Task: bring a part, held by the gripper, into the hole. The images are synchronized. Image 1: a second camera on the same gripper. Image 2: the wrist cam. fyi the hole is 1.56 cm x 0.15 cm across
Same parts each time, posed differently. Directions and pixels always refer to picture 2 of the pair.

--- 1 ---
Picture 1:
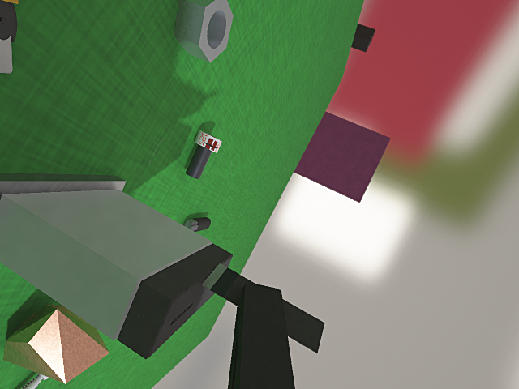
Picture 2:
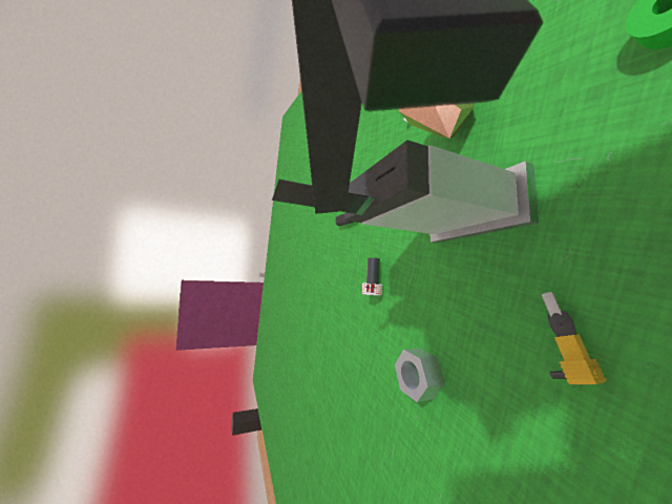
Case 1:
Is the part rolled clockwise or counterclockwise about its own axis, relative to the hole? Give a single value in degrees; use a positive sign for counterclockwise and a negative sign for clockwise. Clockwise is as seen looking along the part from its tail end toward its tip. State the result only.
21
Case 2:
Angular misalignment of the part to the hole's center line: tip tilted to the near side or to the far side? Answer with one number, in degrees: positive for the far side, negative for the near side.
0
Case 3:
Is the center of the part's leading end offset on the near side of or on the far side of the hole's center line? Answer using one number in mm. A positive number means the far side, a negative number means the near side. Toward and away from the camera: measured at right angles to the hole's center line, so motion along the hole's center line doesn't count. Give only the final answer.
8.2
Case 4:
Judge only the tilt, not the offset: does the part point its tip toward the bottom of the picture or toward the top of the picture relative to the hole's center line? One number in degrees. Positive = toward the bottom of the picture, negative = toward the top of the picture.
0
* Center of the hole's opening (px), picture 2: (384,174)
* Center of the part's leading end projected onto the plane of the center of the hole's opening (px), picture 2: (368,206)
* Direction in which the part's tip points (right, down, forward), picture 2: [0.91, 0.08, 0.40]
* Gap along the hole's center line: 0.1 mm

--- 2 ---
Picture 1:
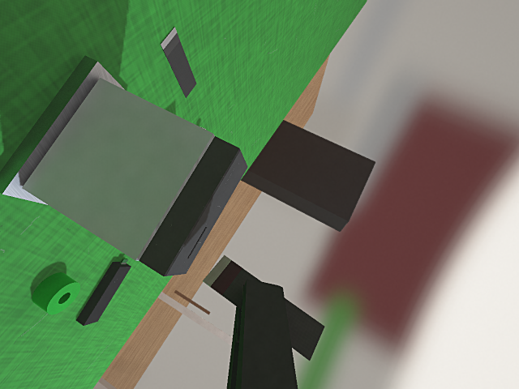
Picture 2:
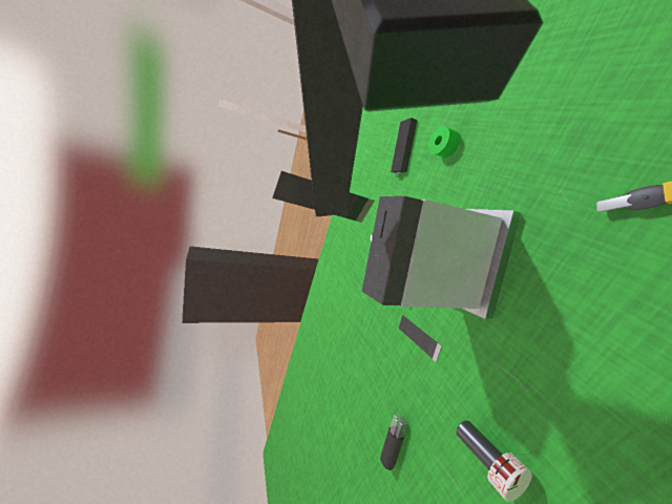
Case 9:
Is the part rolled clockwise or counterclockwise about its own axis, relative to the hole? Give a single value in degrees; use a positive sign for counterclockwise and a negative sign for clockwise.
-33
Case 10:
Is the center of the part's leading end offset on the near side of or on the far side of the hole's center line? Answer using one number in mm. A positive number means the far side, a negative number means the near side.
-1.3
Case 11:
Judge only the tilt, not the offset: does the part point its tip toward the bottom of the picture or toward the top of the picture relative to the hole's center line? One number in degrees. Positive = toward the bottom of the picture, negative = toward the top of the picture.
5
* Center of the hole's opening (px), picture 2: (383,224)
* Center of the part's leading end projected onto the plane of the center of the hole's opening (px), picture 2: (386,215)
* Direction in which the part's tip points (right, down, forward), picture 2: [0.90, 0.18, 0.40]
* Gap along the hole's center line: 12.4 mm

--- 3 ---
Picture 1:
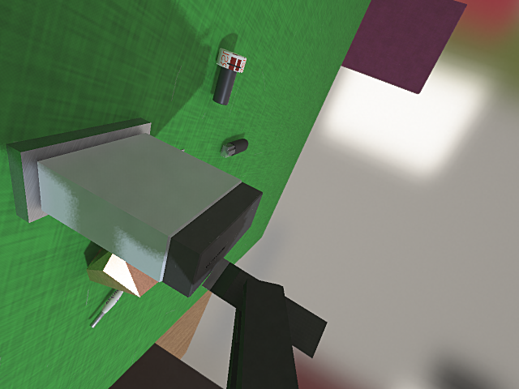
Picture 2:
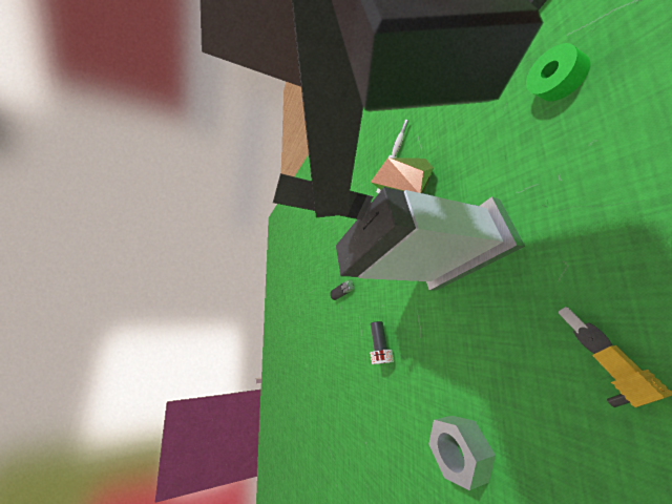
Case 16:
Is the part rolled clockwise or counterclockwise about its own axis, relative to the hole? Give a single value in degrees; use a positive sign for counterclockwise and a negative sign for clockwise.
25
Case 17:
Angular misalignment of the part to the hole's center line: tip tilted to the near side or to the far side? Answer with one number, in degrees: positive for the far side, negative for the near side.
2
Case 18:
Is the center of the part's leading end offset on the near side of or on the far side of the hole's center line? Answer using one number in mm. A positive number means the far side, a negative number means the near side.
4.8
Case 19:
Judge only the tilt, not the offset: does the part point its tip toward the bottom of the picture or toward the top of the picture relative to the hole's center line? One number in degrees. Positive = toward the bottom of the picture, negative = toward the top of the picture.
2
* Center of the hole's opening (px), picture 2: (370,220)
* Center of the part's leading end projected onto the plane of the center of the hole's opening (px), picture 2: (368,208)
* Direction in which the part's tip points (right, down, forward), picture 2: [0.89, 0.10, 0.44]
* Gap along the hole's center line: 0.5 mm

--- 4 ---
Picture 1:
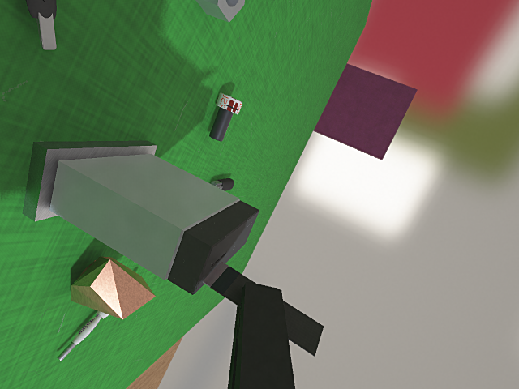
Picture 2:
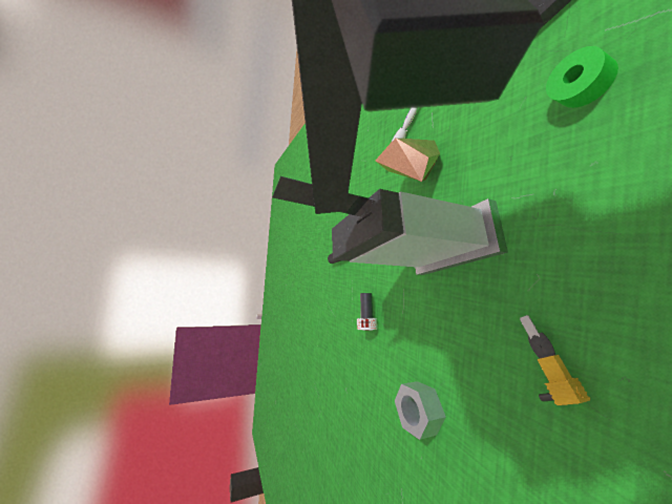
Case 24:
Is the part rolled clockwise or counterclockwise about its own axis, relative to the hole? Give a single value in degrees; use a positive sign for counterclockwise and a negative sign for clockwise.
13
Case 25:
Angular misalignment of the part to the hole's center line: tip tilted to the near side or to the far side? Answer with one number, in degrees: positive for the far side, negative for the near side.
1
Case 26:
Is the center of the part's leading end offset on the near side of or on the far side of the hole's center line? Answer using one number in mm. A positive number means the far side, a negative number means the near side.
-3.0
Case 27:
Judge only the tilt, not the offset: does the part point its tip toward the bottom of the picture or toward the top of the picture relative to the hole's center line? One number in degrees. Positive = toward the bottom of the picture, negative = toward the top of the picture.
3
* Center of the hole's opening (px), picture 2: (363,217)
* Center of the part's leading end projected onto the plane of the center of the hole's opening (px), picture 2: (368,208)
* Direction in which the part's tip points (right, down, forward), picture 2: [0.90, 0.12, 0.42]
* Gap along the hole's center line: 0.5 mm
